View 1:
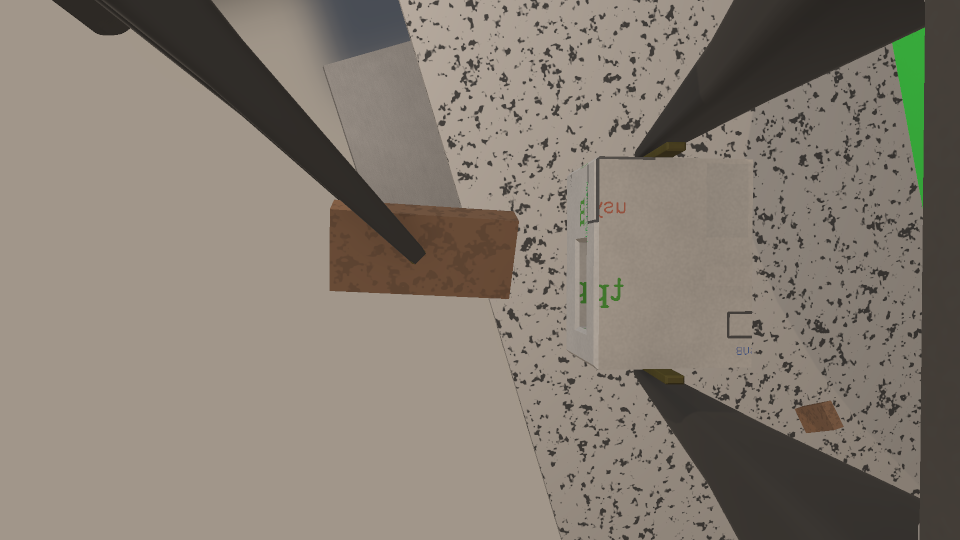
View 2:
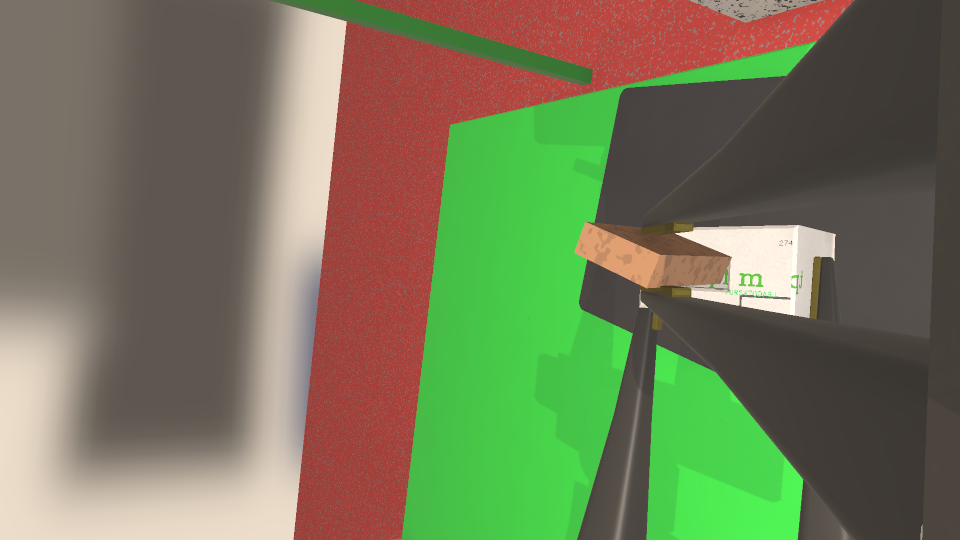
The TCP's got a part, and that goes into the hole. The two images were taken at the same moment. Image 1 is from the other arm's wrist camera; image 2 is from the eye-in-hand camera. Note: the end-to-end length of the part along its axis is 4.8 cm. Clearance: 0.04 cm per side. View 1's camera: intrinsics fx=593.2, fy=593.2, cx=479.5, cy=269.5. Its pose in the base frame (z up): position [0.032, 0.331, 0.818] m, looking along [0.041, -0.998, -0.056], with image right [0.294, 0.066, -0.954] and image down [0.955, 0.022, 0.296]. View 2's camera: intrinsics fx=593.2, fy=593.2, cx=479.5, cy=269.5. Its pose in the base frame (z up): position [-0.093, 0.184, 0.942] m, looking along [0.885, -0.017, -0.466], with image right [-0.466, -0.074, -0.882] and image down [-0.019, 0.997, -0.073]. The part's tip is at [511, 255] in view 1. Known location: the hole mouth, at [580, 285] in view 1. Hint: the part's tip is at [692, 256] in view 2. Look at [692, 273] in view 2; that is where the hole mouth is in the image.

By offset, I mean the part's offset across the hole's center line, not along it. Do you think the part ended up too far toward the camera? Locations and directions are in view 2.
Yes
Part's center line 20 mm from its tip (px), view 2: [663, 255]
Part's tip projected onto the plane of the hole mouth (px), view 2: [716, 258]
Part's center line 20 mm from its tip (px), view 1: [437, 251]
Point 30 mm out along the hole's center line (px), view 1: [467, 285]
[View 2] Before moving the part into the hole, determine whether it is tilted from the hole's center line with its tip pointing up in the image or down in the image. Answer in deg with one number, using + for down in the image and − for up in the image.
-2
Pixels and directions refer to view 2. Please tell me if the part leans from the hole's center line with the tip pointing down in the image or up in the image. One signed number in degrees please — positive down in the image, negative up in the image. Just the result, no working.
-2
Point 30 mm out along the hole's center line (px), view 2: [647, 271]
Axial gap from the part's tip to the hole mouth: 1.8 cm
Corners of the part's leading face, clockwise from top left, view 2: [666, 230], [732, 257], [720, 283], [656, 255]
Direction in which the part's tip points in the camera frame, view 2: [0.67, 0.00, 0.74]
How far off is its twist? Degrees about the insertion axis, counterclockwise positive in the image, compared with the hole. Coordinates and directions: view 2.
-22
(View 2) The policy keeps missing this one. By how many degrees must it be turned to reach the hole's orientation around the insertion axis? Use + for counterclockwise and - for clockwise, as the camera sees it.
22°
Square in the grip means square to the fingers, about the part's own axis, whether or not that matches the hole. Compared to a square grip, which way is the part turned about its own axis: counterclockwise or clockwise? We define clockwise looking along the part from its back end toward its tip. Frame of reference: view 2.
Clockwise
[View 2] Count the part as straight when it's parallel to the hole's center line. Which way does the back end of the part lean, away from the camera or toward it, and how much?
Toward the camera, 3 degrees.
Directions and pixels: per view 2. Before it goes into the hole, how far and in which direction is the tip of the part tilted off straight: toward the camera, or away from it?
3° away from the camera
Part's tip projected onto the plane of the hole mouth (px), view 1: [575, 255]
